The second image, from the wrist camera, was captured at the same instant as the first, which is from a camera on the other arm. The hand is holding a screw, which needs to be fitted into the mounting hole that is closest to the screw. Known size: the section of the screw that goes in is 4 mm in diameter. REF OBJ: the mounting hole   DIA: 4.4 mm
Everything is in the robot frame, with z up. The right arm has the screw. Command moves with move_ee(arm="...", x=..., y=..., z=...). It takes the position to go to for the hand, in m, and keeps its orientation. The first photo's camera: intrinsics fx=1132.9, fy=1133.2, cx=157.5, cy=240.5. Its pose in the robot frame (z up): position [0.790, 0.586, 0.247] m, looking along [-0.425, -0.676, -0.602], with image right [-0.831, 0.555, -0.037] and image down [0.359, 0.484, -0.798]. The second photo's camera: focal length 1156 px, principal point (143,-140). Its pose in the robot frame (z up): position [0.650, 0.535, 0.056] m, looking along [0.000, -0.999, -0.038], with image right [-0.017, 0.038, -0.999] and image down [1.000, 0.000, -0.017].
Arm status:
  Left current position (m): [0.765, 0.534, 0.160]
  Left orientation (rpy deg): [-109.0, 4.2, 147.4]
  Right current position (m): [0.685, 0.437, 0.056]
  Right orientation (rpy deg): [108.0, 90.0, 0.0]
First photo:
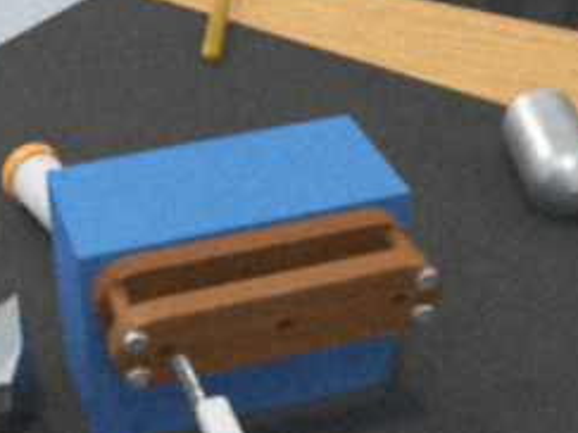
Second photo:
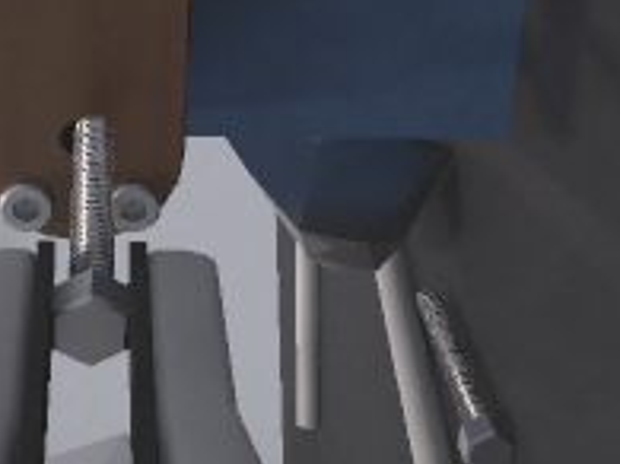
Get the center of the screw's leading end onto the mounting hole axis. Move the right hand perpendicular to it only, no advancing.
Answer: move_ee(arm="right", x=0.687, y=0.436, z=0.058)
